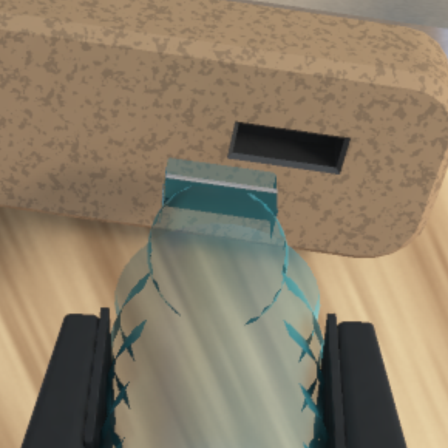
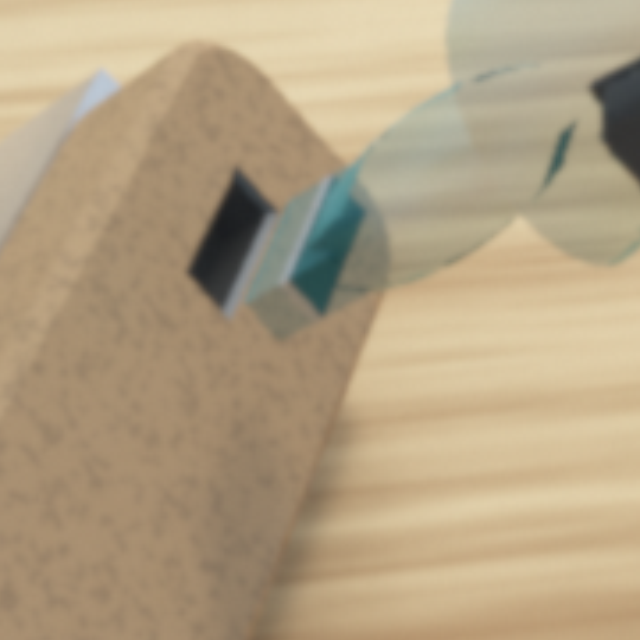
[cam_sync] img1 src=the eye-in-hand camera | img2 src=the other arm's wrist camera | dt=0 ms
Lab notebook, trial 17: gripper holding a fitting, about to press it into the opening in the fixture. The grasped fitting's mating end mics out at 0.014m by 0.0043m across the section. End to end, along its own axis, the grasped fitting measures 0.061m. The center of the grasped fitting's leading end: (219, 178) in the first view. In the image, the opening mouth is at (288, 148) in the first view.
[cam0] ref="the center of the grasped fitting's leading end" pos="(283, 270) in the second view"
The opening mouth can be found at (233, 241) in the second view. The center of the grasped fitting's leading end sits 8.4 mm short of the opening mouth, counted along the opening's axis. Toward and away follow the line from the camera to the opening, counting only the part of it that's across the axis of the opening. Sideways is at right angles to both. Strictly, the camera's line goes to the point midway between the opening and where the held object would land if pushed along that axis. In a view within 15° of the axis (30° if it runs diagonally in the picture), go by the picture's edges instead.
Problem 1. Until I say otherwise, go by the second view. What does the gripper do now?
Move the fitting 4.1 mm toward the top of the picture and 8.2 mm further from the camera. Then guide it straight in.
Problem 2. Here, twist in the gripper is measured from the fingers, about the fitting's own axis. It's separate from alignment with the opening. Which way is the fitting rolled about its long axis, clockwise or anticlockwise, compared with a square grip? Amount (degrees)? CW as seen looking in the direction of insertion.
9 degrees clockwise
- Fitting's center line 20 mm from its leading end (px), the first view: (217, 274)
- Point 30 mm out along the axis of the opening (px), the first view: (296, 289)
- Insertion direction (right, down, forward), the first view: [0.09, -0.67, 0.74]
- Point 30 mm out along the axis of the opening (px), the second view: (523, 67)
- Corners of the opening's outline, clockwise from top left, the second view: (239, 174), (273, 211), (227, 310), (191, 273)
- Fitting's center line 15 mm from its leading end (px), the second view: (432, 185)
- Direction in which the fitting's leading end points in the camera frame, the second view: [-0.61, 0.31, 0.73]
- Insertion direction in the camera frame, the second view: [-0.60, 0.31, 0.73]
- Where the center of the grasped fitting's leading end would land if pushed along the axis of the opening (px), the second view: (208, 313)
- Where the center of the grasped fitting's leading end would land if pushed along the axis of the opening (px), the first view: (219, 143)
